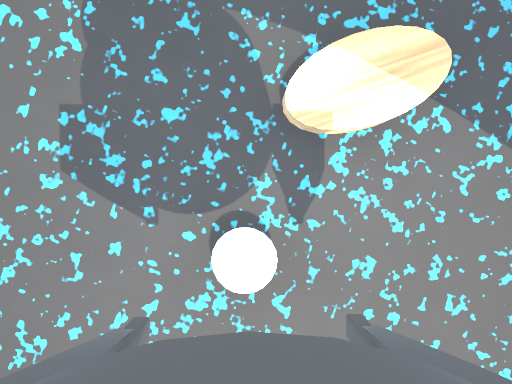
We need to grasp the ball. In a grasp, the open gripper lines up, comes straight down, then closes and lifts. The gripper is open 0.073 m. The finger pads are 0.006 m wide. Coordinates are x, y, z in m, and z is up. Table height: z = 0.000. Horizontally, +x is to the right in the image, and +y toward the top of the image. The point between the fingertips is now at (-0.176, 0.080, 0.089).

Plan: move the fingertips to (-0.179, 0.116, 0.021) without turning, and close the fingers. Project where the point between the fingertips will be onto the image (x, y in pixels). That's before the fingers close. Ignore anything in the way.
(242, 215)

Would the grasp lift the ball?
No
